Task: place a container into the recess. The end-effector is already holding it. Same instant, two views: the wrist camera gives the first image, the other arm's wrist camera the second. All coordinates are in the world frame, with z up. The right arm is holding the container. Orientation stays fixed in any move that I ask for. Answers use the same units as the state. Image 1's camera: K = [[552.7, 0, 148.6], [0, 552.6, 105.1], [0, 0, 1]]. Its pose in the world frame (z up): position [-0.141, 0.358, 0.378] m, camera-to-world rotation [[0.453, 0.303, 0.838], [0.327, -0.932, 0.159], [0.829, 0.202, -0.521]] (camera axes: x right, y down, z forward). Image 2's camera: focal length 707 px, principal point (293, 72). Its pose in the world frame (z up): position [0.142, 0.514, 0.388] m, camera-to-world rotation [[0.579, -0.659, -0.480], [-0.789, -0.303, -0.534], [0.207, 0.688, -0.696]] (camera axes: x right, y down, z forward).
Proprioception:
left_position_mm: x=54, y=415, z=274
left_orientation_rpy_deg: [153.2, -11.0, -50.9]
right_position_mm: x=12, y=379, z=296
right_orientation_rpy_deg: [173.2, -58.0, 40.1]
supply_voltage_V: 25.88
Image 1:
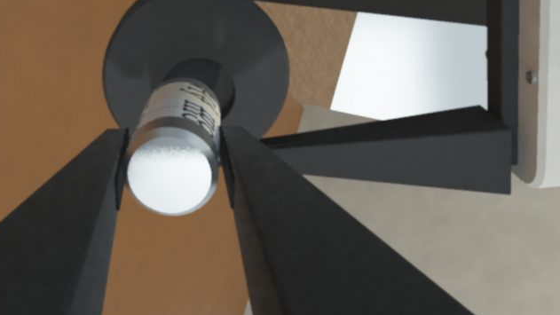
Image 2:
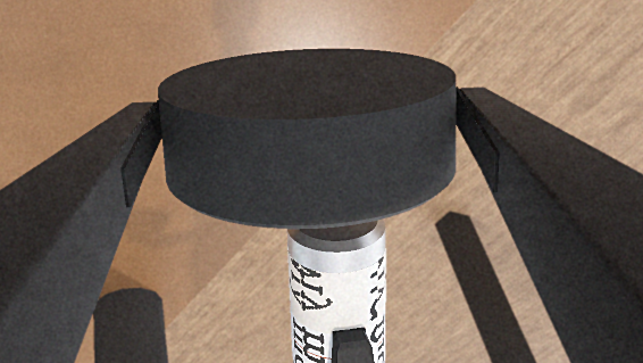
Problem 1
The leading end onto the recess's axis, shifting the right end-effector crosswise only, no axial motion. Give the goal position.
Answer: x=14, y=382, z=301
